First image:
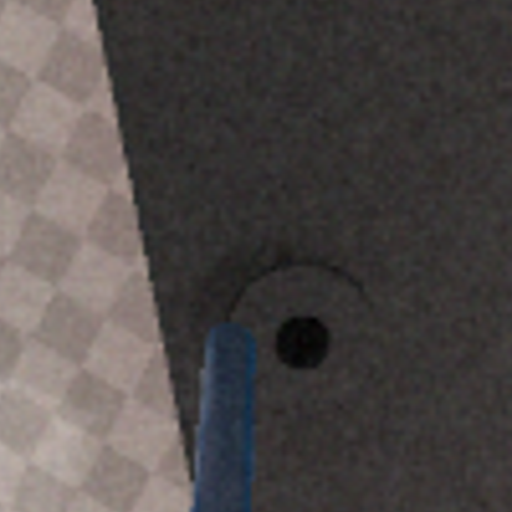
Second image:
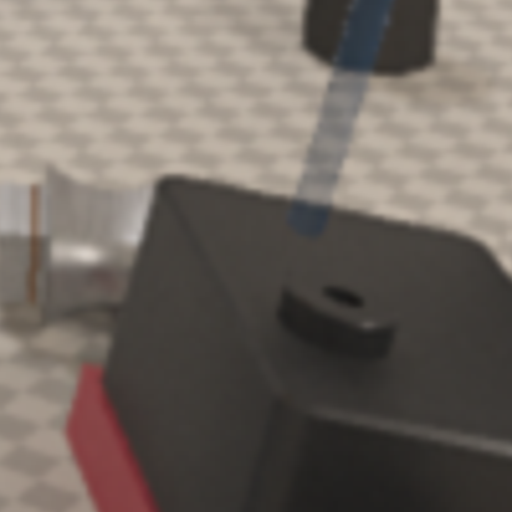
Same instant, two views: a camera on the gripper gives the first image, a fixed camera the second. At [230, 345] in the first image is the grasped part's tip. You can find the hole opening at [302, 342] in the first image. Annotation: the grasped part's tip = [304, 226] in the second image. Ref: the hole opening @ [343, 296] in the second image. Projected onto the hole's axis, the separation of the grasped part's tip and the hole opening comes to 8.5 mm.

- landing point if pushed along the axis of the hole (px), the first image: [230, 331]

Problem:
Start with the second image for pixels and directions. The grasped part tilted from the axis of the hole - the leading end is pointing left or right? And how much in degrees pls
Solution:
0.9° left
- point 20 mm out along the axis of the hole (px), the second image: [378, 173]
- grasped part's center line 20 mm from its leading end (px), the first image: [226, 415]
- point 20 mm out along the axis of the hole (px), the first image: [309, 380]
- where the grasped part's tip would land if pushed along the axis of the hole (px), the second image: [289, 278]

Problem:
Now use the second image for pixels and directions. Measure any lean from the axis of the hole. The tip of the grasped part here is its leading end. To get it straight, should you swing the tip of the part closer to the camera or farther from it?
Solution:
closer

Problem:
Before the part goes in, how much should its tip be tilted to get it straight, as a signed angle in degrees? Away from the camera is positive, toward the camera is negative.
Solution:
-9.3°
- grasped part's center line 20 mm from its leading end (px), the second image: [339, 112]

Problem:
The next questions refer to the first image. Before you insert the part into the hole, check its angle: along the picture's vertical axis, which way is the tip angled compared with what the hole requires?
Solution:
Up

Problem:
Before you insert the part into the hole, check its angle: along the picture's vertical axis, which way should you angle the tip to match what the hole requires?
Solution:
Down
